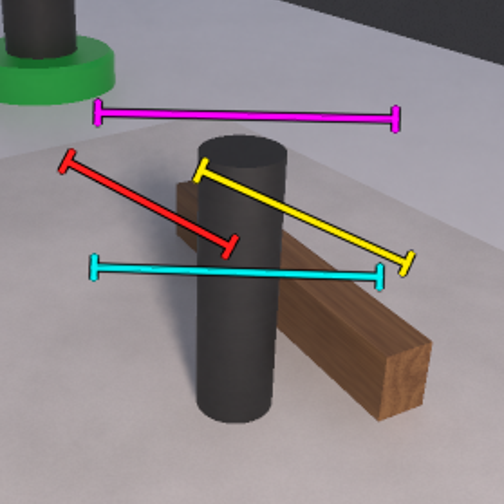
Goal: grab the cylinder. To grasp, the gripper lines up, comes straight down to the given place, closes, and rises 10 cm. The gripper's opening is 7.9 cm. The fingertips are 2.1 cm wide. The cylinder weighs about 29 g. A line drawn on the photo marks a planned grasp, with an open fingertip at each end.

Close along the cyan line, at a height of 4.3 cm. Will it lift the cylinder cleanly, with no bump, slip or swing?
Yes.
